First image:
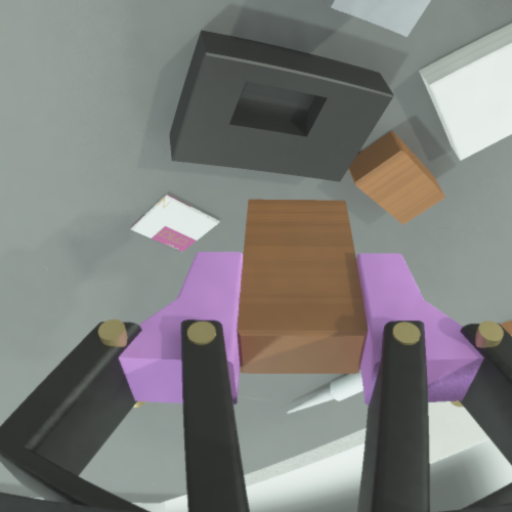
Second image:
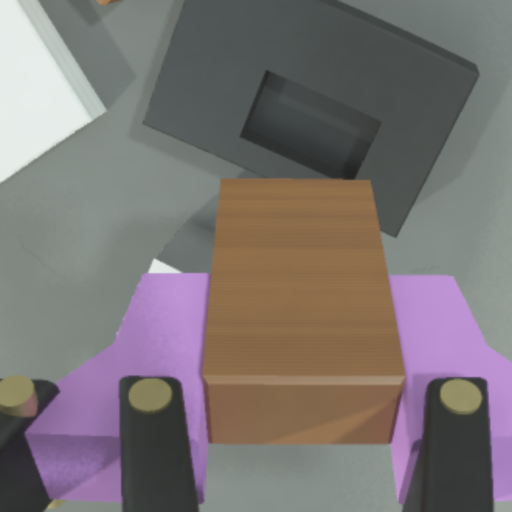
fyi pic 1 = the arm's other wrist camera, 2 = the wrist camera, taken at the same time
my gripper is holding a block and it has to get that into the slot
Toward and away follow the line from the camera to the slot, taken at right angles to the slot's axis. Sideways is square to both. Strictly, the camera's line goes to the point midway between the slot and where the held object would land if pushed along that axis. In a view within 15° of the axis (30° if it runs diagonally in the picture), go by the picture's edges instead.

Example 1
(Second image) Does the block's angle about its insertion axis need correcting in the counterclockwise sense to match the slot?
No.
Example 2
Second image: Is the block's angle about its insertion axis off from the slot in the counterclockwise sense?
Yes.
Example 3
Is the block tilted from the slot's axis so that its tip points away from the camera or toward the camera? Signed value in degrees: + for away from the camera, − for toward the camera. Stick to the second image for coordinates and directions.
-7
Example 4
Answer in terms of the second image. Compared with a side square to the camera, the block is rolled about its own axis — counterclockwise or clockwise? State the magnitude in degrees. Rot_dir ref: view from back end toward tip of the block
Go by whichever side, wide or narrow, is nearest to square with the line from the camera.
clockwise, 4 deg
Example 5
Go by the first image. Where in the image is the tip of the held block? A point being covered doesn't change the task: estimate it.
[296, 219]
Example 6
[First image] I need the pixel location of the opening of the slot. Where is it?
[278, 110]
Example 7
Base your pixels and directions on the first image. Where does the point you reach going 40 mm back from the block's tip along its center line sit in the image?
[301, 350]
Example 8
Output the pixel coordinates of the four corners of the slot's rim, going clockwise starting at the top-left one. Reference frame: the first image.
[246, 81], [327, 97], [306, 137], [229, 124]
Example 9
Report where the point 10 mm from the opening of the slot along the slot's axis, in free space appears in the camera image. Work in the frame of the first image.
[285, 131]
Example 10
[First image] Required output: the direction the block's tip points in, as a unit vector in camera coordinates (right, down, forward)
[0.01, -0.67, 0.74]
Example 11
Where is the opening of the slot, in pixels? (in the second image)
[309, 128]
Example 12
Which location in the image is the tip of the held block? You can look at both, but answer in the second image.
[294, 209]
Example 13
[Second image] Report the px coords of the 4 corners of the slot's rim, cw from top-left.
[266, 69], [382, 121], [351, 187], [239, 137]
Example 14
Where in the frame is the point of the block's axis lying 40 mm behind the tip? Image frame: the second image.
[302, 408]
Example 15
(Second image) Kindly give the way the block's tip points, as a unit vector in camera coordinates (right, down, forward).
[0.01, -0.67, 0.74]
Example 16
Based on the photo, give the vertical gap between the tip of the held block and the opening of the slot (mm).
44.4 mm
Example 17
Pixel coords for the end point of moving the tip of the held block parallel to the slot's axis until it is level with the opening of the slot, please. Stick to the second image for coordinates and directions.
[332, 137]
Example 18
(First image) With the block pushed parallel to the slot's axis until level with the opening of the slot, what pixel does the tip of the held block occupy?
[262, 108]
